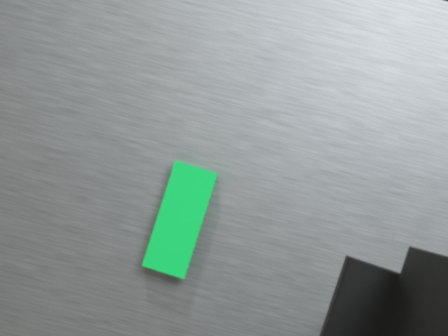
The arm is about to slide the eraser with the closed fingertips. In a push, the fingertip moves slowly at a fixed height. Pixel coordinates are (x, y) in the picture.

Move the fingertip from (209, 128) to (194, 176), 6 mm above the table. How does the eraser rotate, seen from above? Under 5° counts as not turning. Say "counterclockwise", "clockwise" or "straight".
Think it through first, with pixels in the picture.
In the picture, it goes mostly down.
The center of mass is at (180, 219).
The push's line passes through the center of mass.
Pushing down, through the center of mass, slides it with almost no turn.
Answer: straight
